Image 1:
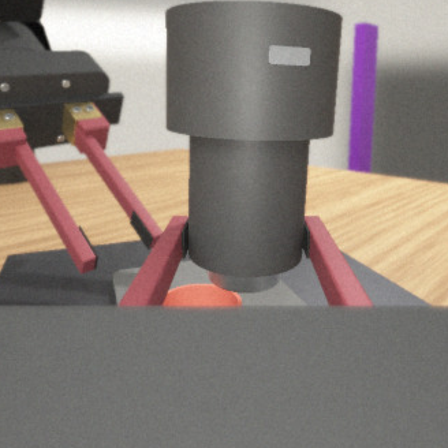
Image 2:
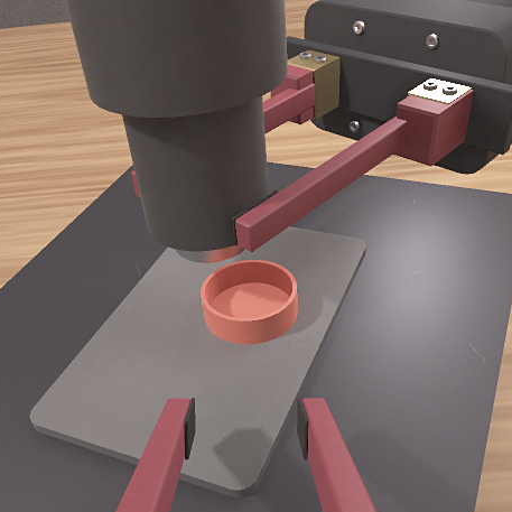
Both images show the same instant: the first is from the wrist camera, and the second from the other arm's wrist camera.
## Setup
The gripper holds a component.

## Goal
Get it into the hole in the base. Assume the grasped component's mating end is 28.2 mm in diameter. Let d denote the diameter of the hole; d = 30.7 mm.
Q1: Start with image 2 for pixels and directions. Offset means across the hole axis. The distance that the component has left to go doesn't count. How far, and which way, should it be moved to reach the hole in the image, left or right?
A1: 10.6 mm right
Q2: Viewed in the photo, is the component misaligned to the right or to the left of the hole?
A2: Left
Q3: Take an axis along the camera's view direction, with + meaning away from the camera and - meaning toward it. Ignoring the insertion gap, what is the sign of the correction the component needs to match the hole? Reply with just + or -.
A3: -
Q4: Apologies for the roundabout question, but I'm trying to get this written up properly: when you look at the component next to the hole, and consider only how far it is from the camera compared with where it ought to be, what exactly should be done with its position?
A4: Move it closer to the camera
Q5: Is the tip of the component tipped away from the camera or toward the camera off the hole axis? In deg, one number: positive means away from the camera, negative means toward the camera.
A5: -3
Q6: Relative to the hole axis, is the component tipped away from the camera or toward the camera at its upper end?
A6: Away
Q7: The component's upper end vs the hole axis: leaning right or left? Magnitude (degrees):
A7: 0°
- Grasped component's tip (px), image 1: (244, 276)
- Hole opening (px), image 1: (198, 302)
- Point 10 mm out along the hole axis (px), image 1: (197, 278)
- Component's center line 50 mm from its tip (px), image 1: (249, 145)
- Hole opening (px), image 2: (248, 288)
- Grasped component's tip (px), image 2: (212, 241)
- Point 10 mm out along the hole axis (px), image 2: (246, 265)
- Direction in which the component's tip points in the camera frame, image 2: [0.09, 0.74, 0.67]
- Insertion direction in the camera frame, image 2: [0.08, 0.71, 0.70]
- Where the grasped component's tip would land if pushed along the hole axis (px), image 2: (216, 267)
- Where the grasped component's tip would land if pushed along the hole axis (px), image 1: (244, 304)
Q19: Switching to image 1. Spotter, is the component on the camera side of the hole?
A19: Yes
